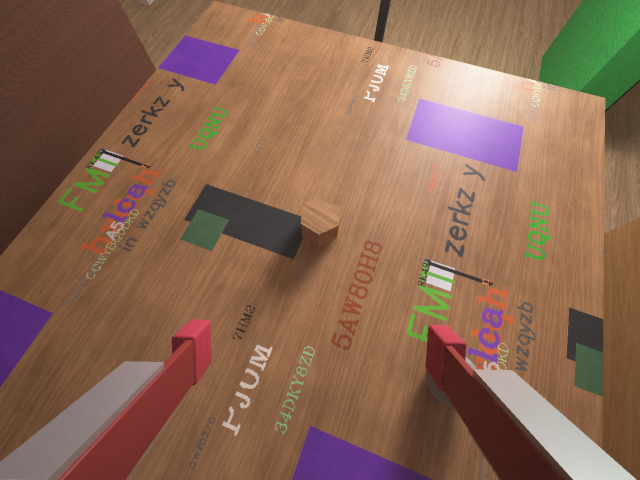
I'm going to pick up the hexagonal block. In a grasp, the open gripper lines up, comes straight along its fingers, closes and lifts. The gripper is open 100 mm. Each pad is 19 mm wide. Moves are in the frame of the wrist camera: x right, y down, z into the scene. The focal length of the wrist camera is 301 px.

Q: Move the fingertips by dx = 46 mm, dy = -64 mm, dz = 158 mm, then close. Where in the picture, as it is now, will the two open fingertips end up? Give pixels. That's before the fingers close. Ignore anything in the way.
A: [315, 223] and [416, 225]

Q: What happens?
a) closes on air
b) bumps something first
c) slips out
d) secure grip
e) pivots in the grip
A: b
